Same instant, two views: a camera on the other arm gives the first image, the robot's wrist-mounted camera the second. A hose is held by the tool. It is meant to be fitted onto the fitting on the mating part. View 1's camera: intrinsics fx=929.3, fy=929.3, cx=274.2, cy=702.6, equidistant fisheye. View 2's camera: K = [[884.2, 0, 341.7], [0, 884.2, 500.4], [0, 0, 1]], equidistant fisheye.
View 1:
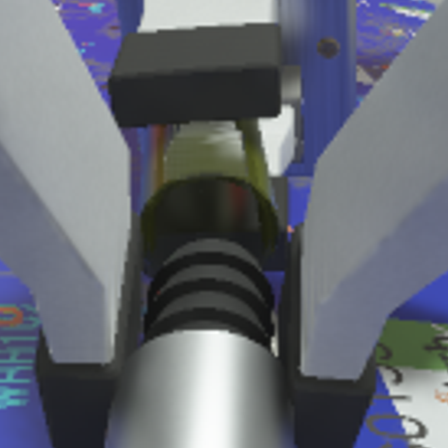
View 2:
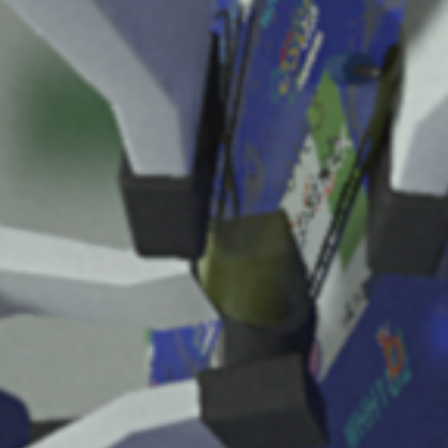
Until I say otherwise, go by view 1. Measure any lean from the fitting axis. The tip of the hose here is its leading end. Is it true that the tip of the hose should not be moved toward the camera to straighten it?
Yes
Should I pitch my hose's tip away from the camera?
Yes.
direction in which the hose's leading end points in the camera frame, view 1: [0.08, 0.83, -0.55]
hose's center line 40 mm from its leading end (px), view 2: [315, 69]
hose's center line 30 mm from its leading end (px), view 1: [203, 146]
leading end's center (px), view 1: [208, 233]
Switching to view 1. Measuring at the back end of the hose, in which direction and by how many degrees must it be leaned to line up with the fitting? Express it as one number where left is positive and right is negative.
-4°
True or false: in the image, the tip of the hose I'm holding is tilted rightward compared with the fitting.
True
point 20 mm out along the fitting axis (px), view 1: [219, 194]
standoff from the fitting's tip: 0.0071 m
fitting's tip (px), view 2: [272, 300]
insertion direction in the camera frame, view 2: [-0.11, 0.24, 0.96]
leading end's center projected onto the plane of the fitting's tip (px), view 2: [260, 295]
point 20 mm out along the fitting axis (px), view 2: [279, 230]
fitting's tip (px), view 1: [212, 277]
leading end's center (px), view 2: [261, 272]
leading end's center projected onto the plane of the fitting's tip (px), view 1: [205, 265]
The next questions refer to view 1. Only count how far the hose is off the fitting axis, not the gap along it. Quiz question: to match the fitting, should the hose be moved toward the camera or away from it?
Away from it
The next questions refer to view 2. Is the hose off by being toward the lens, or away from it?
Away from the lens, 0.6 mm.
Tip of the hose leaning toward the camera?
Yes
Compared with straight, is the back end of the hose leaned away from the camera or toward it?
Away from the camera
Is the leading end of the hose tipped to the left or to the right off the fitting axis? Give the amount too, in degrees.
left, 6 degrees
